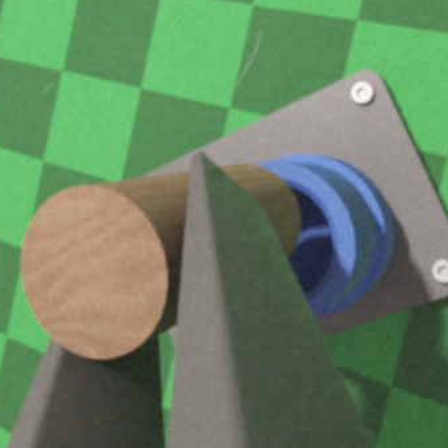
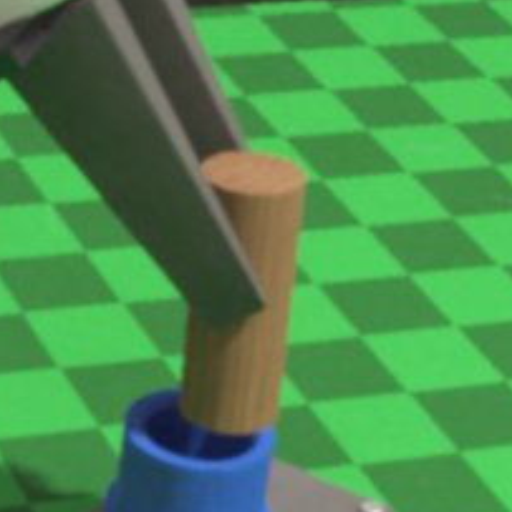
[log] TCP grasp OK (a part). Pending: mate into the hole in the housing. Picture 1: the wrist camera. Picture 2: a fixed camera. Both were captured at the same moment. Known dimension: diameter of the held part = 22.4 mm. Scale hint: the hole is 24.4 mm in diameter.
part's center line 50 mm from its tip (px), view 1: (121, 261)
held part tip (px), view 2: (228, 409)
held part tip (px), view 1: (246, 219)
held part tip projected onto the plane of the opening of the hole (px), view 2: (224, 436)
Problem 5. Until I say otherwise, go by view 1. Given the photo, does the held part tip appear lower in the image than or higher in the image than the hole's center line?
higher
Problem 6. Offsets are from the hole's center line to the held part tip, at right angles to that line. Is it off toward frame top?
Yes
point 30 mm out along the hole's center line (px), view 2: (216, 313)
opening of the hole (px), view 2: (199, 427)
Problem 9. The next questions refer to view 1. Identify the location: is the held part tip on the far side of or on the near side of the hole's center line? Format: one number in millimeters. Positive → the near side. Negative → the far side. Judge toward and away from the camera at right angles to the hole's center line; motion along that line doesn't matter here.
-1.7
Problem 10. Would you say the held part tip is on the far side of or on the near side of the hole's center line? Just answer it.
far side
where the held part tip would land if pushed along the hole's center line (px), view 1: (258, 217)
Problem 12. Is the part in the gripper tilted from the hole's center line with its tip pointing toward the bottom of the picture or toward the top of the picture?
up
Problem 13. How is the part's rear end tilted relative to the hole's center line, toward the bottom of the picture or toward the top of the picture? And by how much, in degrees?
down, 3 degrees
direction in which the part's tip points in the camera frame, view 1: [0.45, -0.01, 0.89]
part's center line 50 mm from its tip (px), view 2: (250, 206)
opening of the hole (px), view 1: (272, 242)
